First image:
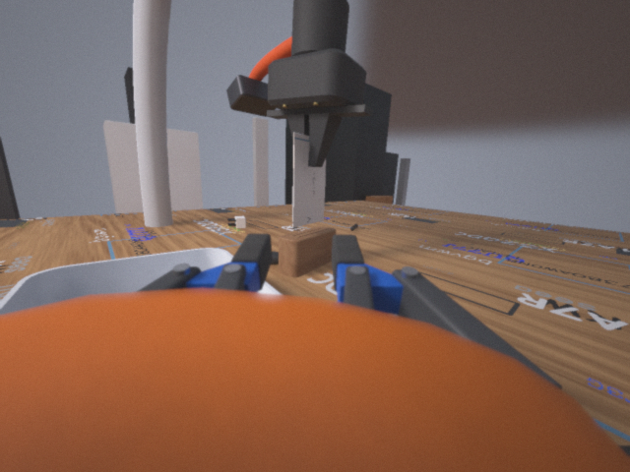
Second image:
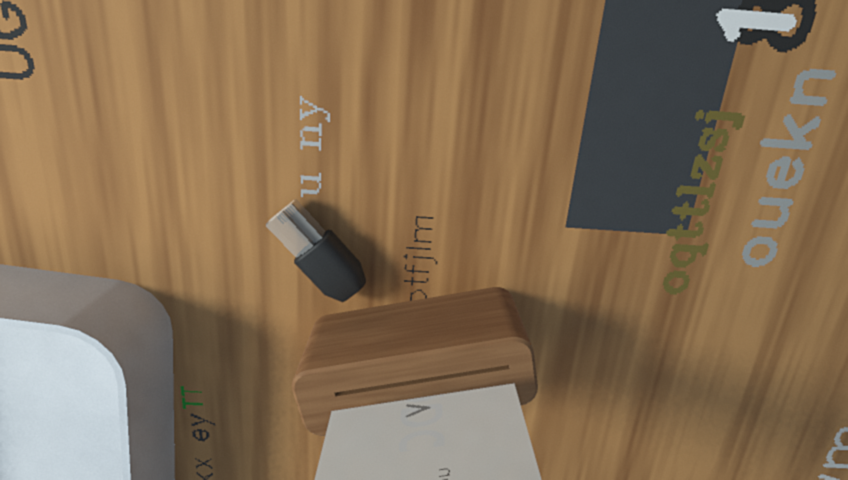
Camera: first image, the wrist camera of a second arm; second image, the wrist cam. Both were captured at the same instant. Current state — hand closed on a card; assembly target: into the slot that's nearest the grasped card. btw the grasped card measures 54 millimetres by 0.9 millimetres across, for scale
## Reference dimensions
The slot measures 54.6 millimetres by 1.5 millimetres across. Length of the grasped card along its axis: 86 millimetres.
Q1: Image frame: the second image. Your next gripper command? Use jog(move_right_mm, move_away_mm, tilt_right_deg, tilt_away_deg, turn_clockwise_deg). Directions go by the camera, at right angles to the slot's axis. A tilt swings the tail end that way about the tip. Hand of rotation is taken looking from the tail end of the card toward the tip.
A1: jog(-0.2, -0.1, 0, 0, 0)
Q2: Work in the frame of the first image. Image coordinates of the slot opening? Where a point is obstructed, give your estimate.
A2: (308,231)
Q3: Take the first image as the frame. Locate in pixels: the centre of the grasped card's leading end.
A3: (309,223)
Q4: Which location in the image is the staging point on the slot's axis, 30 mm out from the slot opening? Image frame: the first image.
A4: (309,203)
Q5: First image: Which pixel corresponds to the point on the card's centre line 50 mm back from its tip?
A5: (310,175)
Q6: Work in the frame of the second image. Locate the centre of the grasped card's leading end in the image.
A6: (422,398)
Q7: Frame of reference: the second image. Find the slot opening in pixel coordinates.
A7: (421,380)
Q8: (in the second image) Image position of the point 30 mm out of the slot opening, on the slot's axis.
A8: (422,452)
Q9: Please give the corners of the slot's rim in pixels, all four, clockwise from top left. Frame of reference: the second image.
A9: (336,392), (506,365), (507,369), (337,396)
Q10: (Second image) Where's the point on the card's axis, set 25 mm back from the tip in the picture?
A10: (422,463)
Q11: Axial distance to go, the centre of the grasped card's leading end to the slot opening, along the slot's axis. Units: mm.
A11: 8.3 mm
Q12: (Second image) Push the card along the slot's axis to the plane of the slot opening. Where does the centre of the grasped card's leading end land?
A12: (422,381)
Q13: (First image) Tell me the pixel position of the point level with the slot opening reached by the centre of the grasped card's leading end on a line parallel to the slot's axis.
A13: (309,231)
